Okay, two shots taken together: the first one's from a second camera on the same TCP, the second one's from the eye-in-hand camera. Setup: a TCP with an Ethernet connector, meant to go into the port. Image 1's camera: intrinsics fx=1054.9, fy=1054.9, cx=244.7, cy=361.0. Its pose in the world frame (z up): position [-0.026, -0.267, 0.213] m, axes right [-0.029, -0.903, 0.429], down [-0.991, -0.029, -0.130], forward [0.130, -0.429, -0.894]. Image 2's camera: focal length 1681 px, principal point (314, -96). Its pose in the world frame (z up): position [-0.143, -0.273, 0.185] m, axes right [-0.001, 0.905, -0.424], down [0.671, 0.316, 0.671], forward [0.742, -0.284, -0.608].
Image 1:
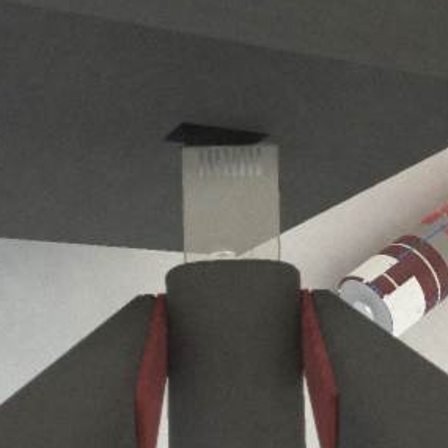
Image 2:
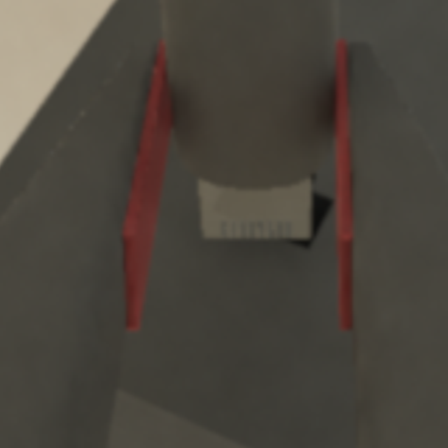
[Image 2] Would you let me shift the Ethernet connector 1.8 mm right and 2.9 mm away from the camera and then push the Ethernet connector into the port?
Not yet. Twist the Ethernet connector 25 degrees clockwise, as seen from its back end. Then make that move, and guide it straight in.
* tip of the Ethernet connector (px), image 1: (229, 152)
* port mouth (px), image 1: (216, 137)
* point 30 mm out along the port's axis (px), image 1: (222, 369)
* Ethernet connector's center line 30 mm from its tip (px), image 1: (235, 391)
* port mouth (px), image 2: (273, 204)
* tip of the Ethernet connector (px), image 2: (257, 212)
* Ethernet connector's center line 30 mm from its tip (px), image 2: (250, 45)
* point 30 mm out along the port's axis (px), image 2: (268, 42)
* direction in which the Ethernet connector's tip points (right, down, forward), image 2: [0.00, 0.68, 0.74]
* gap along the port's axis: 3.1 mm
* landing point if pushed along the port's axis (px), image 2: (257, 227)
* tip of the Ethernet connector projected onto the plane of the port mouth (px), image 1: (229, 128)
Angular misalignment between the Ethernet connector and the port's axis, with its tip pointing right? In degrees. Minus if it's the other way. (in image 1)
0
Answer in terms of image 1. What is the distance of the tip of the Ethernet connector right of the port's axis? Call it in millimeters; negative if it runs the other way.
1.7
